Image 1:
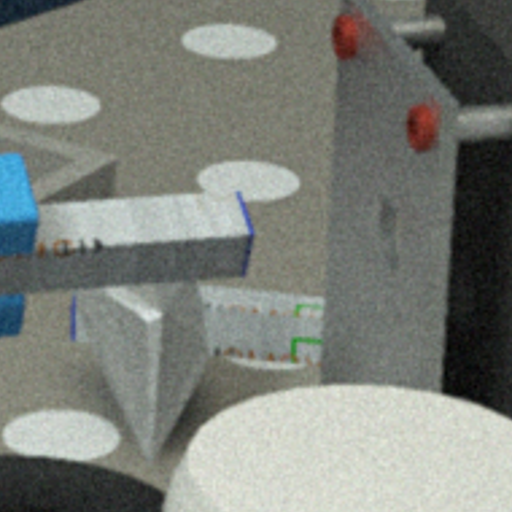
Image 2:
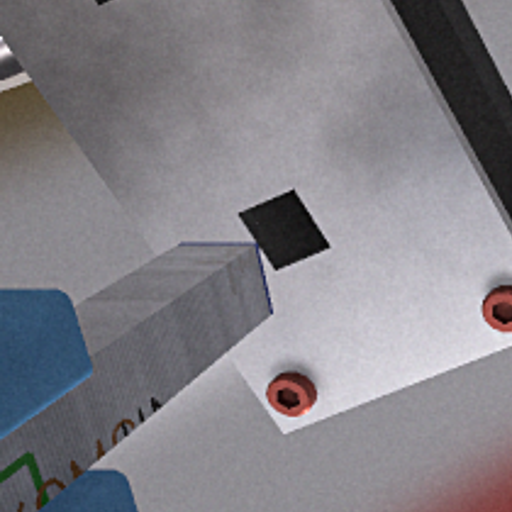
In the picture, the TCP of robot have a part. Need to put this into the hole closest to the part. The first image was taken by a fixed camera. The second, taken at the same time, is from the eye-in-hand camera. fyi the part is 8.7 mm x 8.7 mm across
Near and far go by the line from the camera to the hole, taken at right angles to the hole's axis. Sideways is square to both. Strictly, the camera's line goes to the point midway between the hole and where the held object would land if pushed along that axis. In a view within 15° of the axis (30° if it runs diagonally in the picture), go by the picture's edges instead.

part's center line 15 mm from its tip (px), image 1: (140, 241)
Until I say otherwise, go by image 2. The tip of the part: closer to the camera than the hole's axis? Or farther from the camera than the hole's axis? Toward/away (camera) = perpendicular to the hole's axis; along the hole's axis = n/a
closer
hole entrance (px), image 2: (284, 230)
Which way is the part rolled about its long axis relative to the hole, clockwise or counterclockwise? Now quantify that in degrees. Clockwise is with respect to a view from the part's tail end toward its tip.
22° clockwise
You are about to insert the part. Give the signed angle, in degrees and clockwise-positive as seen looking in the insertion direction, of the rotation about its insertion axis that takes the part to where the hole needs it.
-22°
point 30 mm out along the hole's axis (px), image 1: (186, 249)
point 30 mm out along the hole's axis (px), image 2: (150, 324)
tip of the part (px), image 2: (227, 278)
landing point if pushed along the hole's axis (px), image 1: (381, 223)
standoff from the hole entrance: 20.6 mm
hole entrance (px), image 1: (389, 234)
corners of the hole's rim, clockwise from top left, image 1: (381, 193), (401, 217), (397, 276), (378, 250)
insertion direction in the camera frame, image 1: [0.96, -0.07, 0.26]
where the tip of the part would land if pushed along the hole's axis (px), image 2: (309, 220)
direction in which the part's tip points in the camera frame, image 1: [0.96, -0.07, 0.26]
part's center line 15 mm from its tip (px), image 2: (148, 334)
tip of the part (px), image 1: (242, 233)
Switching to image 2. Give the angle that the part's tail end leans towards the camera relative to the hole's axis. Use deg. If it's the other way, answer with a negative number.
0
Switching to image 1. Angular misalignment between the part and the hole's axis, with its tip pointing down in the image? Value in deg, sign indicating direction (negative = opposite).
0
